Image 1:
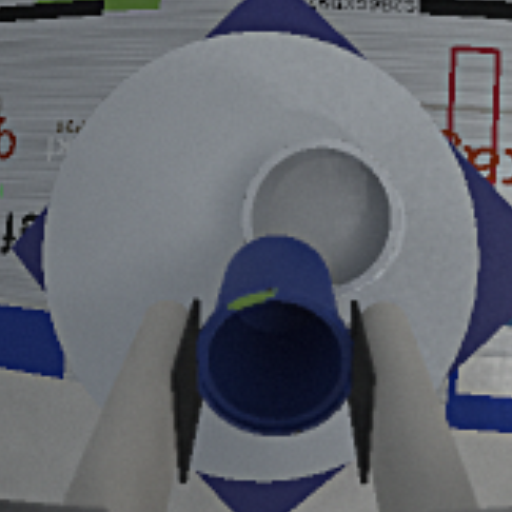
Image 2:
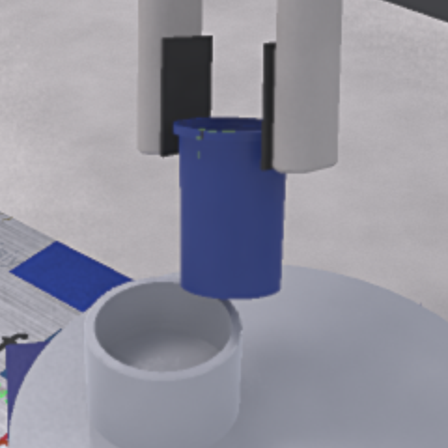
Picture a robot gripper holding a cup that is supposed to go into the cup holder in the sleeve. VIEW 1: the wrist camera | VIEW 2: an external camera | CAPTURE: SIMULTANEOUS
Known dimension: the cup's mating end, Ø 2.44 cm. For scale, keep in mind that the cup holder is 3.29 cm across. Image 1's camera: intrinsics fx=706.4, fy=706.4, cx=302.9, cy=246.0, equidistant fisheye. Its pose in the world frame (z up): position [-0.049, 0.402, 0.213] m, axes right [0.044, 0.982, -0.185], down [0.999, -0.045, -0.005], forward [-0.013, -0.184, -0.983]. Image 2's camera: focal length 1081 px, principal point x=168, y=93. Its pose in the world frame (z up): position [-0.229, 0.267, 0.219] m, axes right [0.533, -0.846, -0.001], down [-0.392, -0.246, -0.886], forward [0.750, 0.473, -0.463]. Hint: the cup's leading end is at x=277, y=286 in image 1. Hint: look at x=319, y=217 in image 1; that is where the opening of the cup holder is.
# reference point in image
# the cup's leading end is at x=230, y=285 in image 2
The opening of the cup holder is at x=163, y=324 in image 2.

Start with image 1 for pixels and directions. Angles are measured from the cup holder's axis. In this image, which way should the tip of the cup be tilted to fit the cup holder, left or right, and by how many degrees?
Right, 11 degrees
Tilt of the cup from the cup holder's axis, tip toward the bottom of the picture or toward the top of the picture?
up
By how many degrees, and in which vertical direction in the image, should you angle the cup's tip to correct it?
18° down
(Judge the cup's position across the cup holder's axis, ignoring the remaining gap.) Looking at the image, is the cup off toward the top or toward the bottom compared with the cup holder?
It's off toward the bottom of the image.
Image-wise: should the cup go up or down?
Up
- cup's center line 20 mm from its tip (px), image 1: x=276, y=322
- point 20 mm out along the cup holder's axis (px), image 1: x=304, y=213
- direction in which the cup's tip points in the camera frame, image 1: [-0.02, -0.31, 0.95]
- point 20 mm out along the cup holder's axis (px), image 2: x=162, y=255
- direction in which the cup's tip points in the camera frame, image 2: [-0.02, 0.99, 0.10]
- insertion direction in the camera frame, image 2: [0.00, 0.89, 0.46]
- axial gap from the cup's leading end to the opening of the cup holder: 6 mm
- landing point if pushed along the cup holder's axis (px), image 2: x=229, y=303
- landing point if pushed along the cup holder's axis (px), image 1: x=282, y=285
